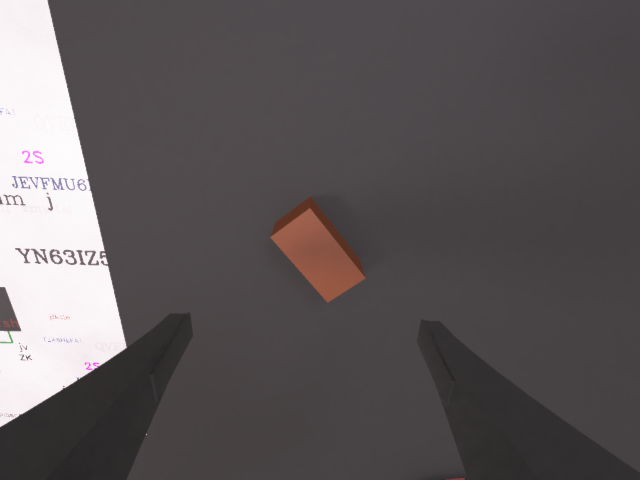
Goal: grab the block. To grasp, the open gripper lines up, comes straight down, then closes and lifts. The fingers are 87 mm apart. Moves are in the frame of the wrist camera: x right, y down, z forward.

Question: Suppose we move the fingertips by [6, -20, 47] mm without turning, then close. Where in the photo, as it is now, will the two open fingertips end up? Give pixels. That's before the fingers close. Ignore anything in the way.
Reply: [239, 263] and [403, 269]

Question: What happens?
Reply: The fingers miss it, and close on air.
